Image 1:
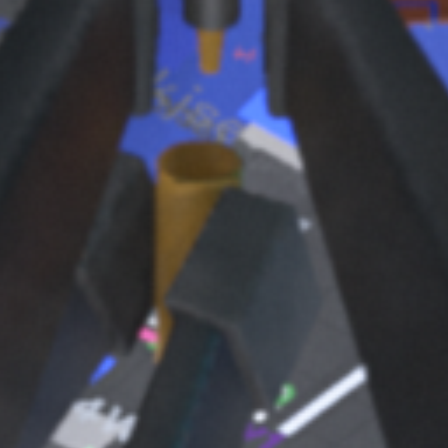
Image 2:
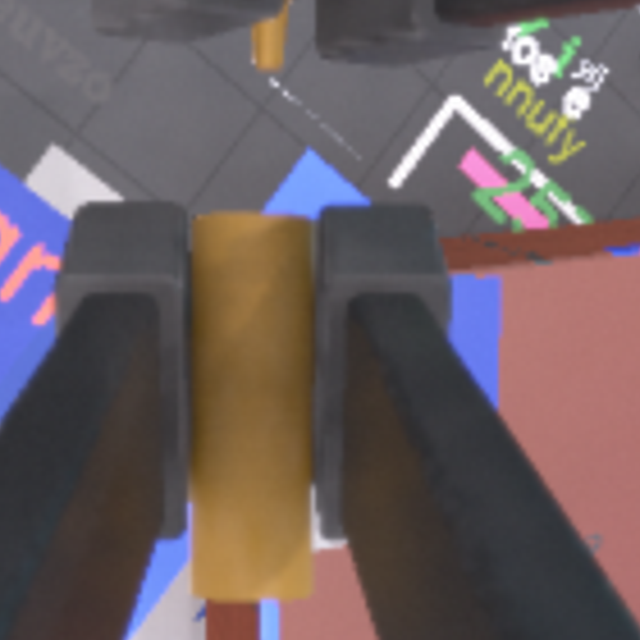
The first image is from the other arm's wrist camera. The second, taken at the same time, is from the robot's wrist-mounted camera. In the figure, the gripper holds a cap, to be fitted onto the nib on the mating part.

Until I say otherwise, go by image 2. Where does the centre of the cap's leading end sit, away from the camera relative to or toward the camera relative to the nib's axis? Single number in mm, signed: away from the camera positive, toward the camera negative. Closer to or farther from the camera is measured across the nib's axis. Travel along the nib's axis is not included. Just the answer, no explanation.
0
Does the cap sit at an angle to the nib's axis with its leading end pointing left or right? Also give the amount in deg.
0.0°
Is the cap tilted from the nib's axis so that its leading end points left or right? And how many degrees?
0.0°
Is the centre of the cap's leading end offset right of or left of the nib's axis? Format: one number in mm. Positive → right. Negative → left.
-1
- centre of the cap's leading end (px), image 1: (199, 161)
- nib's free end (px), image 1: (210, 70)
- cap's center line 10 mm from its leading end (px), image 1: (198, 223)
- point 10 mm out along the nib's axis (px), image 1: (208, 137)
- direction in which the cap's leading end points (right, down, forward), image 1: [0.03, -0.91, -0.41]
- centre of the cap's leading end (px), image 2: (252, 217)
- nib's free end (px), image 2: (268, 68)
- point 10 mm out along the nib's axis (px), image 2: (268, 173)
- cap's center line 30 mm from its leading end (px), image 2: (252, 532)
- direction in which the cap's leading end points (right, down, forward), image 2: [0.00, -1.00, 0.00]
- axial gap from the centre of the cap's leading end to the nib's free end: 14 mm
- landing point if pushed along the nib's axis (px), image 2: (253, 68)
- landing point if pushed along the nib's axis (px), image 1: (200, 67)
